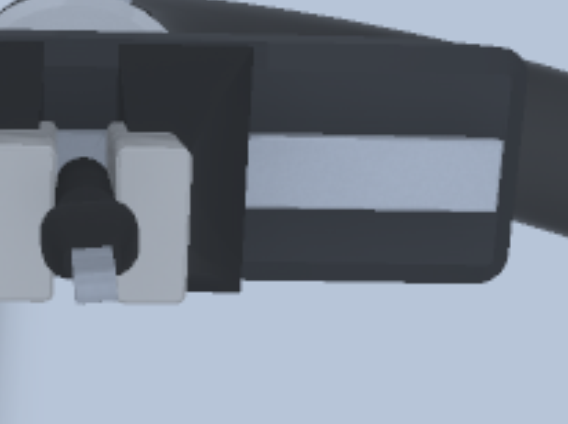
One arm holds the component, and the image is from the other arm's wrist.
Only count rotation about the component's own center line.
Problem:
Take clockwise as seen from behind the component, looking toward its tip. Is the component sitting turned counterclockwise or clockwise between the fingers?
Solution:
Clockwise
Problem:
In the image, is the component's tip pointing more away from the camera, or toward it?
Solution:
Toward
